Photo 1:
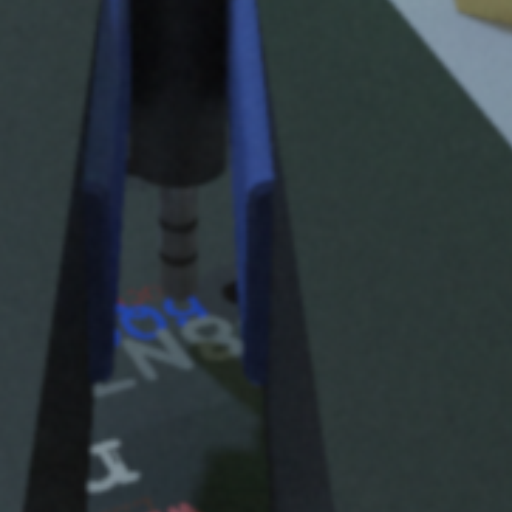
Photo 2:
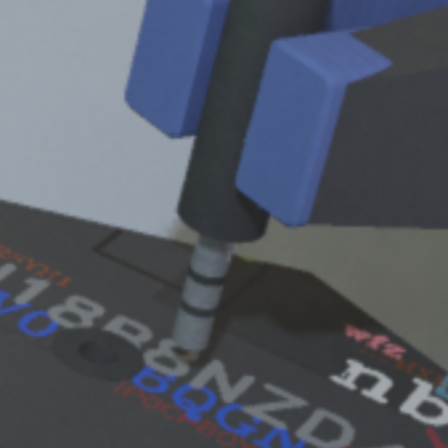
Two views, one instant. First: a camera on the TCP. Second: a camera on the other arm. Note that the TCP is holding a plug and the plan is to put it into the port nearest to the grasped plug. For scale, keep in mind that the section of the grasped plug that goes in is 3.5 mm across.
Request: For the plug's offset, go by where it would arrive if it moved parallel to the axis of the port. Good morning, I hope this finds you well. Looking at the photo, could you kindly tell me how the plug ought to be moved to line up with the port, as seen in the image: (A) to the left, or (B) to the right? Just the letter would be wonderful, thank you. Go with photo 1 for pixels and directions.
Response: B
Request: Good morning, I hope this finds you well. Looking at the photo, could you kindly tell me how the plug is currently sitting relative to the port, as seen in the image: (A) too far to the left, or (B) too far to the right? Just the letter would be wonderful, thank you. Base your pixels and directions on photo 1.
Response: A
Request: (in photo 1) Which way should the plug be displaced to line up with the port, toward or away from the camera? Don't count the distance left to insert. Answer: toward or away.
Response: away
